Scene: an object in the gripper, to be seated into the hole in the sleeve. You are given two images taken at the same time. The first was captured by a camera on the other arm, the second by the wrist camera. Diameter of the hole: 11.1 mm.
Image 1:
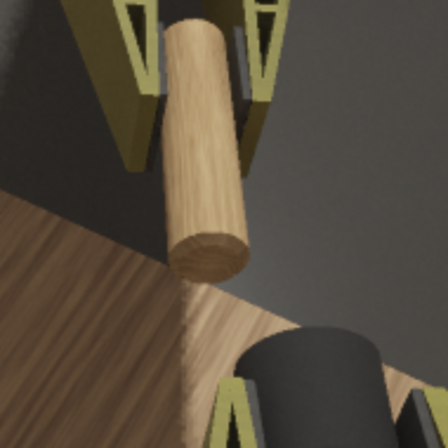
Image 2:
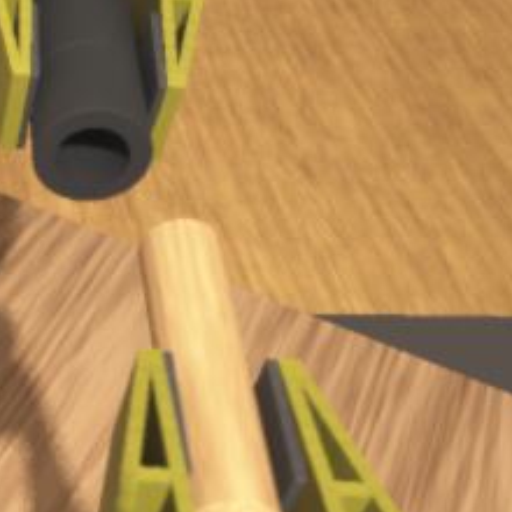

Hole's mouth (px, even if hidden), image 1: [305, 366]
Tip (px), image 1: [209, 265]
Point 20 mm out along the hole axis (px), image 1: [287, 244]
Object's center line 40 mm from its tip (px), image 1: [192, 69]
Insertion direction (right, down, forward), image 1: [-0.05, 0.81, -0.59]
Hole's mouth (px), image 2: [92, 157]
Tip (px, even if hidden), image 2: [177, 242]
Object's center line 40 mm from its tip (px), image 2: [223, 487]
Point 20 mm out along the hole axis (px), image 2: [102, 250]
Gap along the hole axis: 16 mm
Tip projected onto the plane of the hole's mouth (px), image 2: [163, 167]
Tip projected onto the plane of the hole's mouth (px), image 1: [218, 365]
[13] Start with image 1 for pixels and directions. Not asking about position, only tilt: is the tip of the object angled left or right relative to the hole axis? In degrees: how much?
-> 0 degrees
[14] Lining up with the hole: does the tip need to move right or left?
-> Right
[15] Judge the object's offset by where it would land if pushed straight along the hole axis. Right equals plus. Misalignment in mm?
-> -11 mm
